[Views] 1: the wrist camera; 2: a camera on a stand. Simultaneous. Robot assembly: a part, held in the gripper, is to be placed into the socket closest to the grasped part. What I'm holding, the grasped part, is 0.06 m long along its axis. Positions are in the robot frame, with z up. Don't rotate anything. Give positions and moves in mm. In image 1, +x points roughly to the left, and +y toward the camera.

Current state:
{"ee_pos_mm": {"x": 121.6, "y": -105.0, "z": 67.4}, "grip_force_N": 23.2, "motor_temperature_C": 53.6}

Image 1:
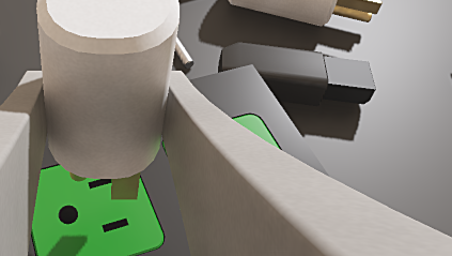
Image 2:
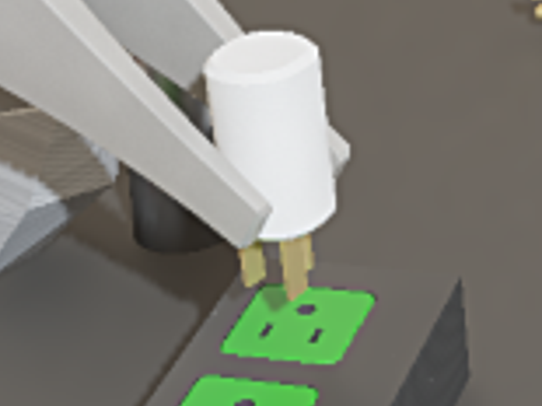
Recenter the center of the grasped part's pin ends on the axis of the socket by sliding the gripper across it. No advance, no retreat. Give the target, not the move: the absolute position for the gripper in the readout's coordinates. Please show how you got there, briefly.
Now at {"x": 121.6, "y": -105.0, "z": 67.4}
Move by {"x": 3.1, "y": 2.0, "z": 0.0}
x: 121.6 + 3.1 = 124.7
y: -105.0 + 2.0 = -103.0
z: 67.4 + 0.0 = 67.4
Answer: {"x": 124.7, "y": -103.0, "z": 67.4}
